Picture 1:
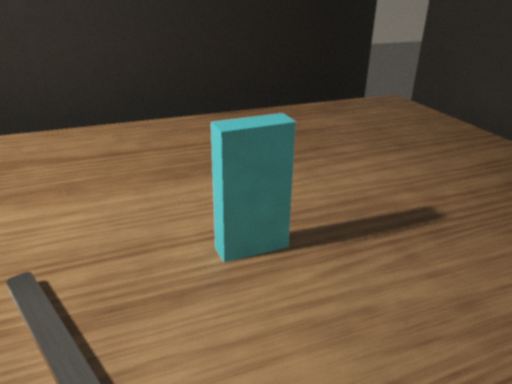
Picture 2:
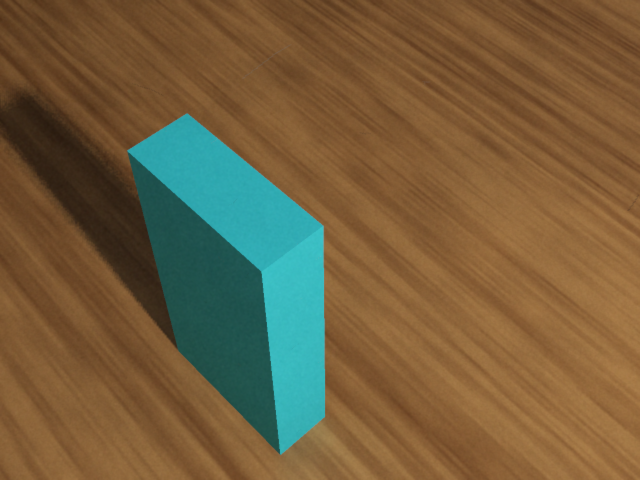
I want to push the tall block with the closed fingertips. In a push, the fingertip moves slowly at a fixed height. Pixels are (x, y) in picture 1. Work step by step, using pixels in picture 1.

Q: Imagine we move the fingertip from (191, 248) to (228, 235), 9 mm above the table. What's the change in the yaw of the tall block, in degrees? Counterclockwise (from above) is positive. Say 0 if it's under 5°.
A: Center of mass: (252, 189)
Looking along the push, its line passes 18 mm left of the center of mass.
Pushing on the left turns it clockwise.
Answer: -13
